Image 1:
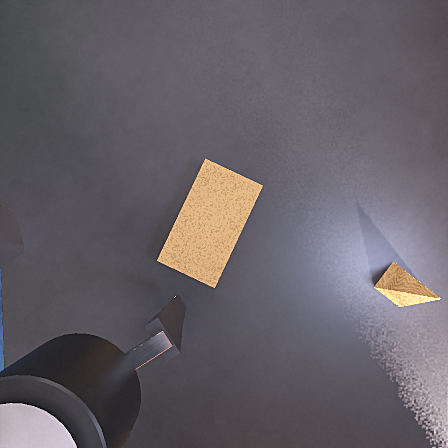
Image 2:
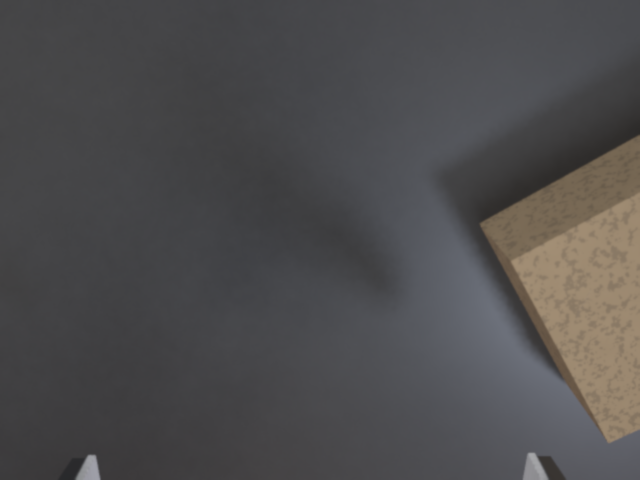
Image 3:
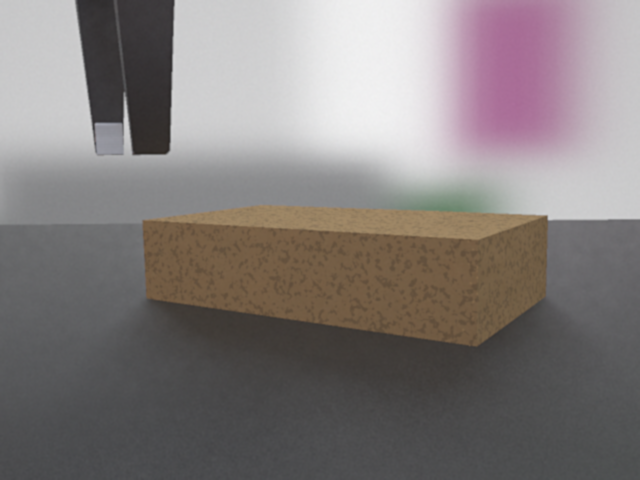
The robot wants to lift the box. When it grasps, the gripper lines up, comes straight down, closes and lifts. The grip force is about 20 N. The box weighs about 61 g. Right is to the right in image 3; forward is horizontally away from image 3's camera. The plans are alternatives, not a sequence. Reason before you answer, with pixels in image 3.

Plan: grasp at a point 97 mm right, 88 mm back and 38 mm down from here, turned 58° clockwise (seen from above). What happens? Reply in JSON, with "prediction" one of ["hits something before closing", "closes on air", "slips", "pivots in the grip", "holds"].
Open fingertips: (243, 285) and (404, 241)
Their height above the table: 13 mm
Way in: clear.
The fingers overlap it by 15 mm from their tips.
Width at the pads: 69 mm
Once gripped, the pads press on it head-on.
Weight: about 61 g
Center of mass: (342, 257), 1 mm horizontally from the middle of where it's gripped
The pads can hold that.
Answer: {"prediction": "holds"}

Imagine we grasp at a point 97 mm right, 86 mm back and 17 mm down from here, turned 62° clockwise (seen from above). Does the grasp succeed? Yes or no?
Open fingertips: (234, 212) and (411, 190)
Their height above the table: 35 mm
Way in: clear.
Between the pads: nothing. They close 6 mm short of it.
Answer: No

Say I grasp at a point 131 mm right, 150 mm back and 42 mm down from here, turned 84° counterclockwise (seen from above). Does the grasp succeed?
Open fingertips: (282, 335) and (633, 296)
Their height above the table: 9 mm
Way in: clear.
The fingers overlap it by 20 mm from their tips.
They only catch its edge, so the first finger pushes it aside.
Answer: No.

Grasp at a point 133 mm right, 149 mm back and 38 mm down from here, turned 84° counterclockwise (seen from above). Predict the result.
Open fingertips: (290, 315) and (639, 279)
Their height above the table: 13 mm
Way in: clear.
The fingers overlap it by 15 mm from their tips.
They meet a corner or a slope.
That's too steep for friction to hold.
Answer: It slips out as the fingers close.
